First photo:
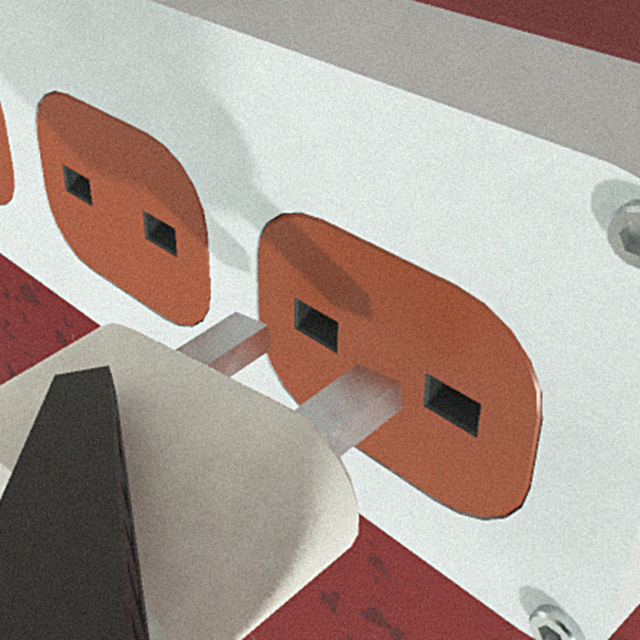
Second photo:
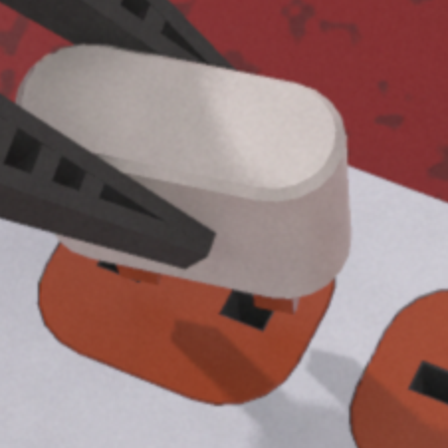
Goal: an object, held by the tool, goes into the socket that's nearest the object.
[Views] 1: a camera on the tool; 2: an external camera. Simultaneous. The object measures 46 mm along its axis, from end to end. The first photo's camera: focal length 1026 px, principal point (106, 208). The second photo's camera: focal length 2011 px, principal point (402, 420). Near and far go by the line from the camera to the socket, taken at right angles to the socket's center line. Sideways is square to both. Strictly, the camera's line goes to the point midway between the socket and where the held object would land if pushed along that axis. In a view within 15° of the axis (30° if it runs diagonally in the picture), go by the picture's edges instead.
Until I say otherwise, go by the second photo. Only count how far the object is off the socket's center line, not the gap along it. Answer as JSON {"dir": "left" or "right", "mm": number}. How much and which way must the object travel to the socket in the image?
{"dir": "left", "mm": 4}

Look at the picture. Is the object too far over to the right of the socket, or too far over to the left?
right

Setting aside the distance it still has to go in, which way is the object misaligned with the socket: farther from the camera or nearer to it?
Nearer

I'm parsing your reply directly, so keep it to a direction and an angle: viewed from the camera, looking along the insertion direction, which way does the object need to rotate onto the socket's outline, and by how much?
clockwise 10°

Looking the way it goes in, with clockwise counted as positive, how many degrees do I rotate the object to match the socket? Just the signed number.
+10

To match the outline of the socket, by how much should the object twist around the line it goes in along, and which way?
Clockwise, 10°.
